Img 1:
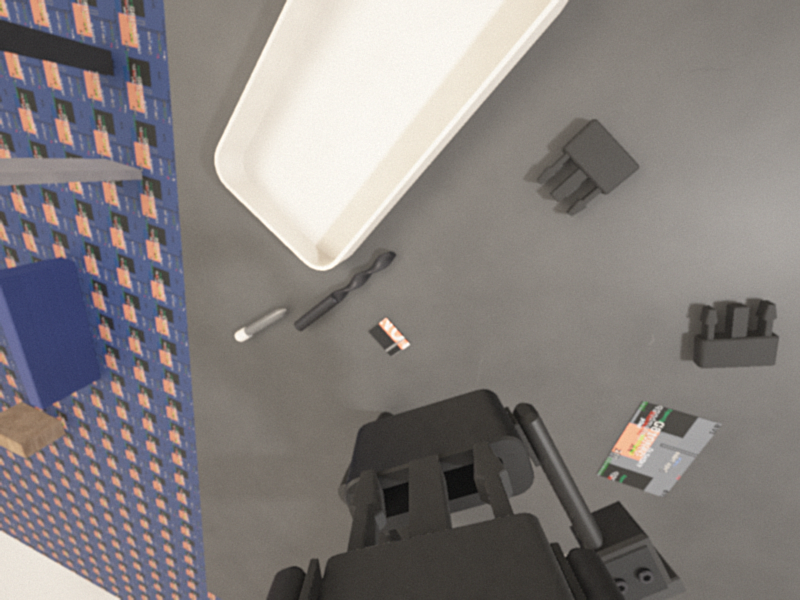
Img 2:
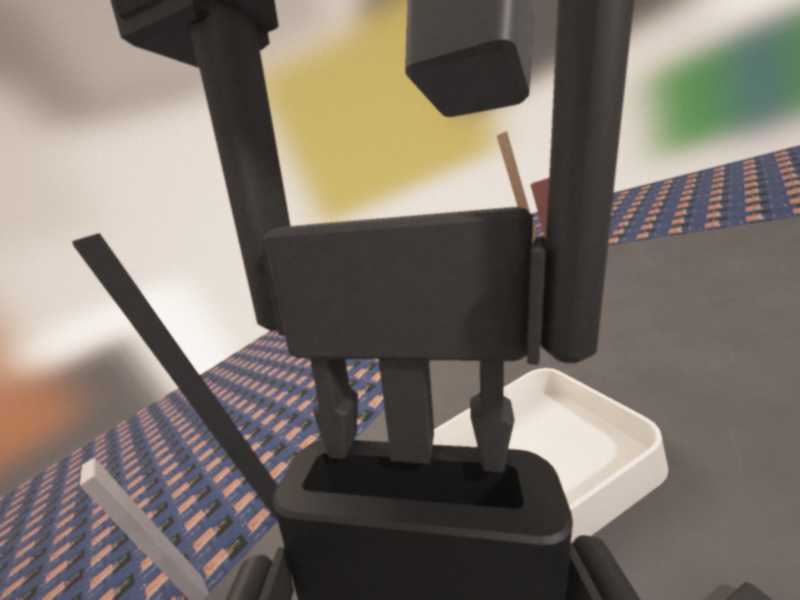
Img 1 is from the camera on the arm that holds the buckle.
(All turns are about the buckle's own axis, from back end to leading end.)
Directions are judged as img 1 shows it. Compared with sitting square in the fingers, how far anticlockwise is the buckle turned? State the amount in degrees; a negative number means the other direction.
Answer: +11.4
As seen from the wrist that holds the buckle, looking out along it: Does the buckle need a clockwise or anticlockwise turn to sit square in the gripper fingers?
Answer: clockwise
